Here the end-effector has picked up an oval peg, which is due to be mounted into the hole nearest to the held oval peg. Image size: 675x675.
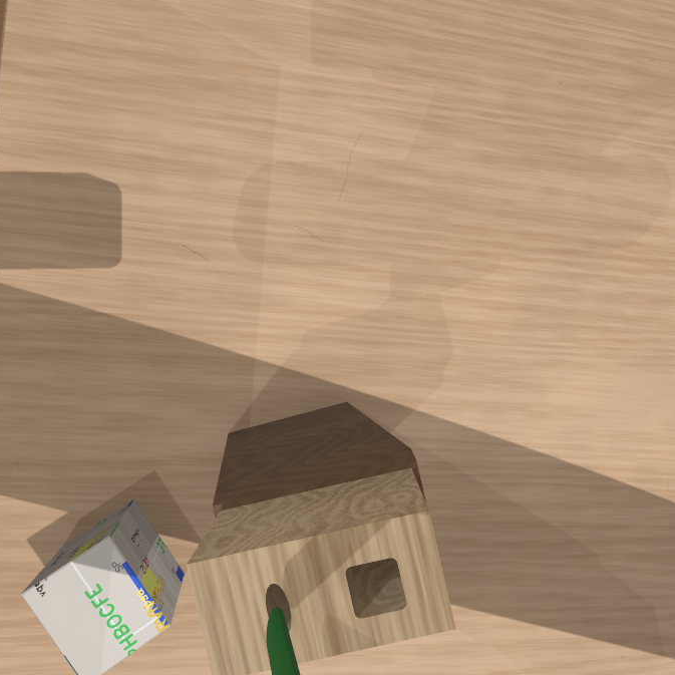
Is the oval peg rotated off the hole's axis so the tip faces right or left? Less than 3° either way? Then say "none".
Left

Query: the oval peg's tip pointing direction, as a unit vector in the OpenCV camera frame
[-0.25, 0.06, 0.97]

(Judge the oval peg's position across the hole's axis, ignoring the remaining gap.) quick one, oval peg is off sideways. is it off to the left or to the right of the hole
to the right

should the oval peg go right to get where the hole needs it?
no

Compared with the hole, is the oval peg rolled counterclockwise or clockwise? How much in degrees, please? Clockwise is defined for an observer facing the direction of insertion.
13° clockwise

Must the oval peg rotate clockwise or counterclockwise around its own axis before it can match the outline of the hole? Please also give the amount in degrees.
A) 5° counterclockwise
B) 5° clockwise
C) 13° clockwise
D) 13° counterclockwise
D

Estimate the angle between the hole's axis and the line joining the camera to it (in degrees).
32

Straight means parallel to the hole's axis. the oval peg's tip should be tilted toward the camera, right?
yes

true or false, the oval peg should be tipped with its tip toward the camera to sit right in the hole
true

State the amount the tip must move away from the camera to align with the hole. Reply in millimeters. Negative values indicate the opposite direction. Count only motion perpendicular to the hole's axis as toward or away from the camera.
2.4

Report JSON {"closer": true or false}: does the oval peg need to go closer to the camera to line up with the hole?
{"closer": false}

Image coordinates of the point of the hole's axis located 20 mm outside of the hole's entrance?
x=265, y=666

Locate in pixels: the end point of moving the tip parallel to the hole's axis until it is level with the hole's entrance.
x=283, y=601

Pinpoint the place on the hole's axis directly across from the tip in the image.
x=270, y=643

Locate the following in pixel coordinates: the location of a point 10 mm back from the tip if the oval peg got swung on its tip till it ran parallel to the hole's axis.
x=269, y=665

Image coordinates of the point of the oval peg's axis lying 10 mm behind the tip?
x=282, y=661

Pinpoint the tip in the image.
x=276, y=633

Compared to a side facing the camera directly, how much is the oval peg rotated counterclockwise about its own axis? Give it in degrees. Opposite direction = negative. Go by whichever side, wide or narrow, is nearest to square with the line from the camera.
-12

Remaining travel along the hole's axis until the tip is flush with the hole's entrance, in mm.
12.7 mm

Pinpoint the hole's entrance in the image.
x=278, y=609
